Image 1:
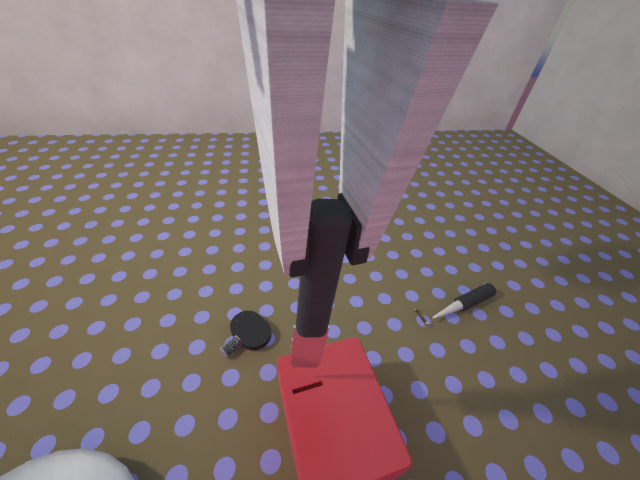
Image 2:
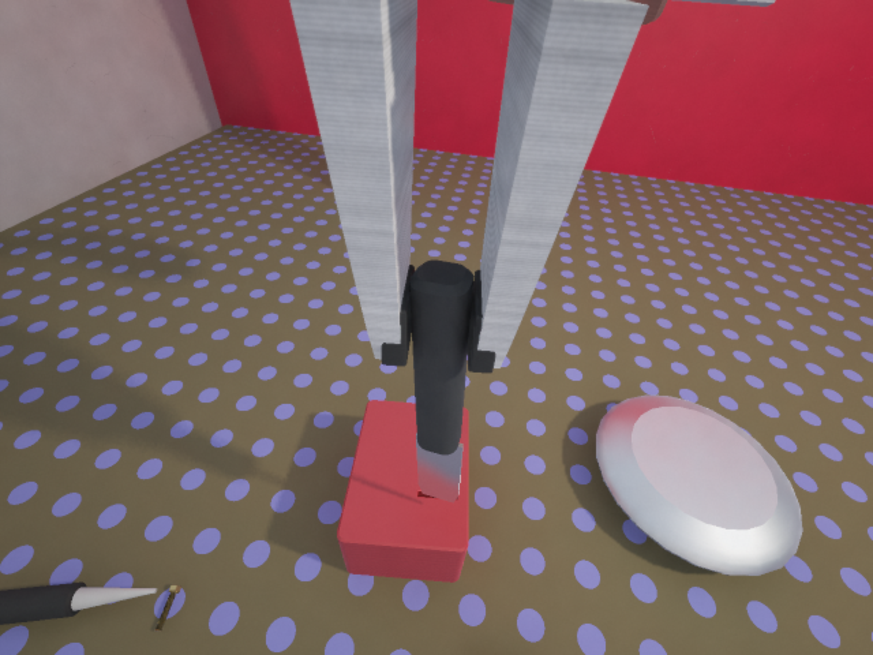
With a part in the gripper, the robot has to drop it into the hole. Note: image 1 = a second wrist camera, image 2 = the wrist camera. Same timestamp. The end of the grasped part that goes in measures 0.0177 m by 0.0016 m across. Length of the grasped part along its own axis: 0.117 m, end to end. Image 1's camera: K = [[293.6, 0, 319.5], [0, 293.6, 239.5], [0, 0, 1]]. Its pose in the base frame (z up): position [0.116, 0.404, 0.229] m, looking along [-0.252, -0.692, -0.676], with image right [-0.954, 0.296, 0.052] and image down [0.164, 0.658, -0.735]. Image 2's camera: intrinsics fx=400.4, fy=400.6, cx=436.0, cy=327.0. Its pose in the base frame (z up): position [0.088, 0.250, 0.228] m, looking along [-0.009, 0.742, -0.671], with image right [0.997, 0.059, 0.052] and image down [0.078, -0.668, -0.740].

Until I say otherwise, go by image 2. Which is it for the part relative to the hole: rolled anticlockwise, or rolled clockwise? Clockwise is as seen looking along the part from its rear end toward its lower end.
Clockwise

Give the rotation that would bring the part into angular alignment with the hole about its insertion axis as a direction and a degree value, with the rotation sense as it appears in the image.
anticlockwise 14 deg

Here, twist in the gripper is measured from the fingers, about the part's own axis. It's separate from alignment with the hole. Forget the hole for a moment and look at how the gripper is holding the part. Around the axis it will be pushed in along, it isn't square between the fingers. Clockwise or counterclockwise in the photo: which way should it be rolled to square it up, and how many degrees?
counterclockwise, 14 degrees

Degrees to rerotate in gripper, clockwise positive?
-14°

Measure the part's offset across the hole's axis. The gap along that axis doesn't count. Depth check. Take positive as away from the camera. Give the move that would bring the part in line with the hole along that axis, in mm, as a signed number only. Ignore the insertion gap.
+7.0
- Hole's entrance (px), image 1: (308, 387)
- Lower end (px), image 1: (305, 366)
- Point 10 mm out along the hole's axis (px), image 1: (308, 380)
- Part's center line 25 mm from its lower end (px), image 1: (308, 346)
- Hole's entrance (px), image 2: (437, 494)
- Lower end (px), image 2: (438, 497)
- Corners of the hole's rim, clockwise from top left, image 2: (417, 490), (457, 493), (456, 499), (417, 495)
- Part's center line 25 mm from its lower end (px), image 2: (438, 467)
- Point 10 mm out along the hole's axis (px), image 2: (438, 484)
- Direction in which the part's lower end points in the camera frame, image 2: [0.00, 0.75, 0.66]
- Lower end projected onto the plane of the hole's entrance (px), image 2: (436, 509)
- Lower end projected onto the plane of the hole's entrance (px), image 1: (304, 375)
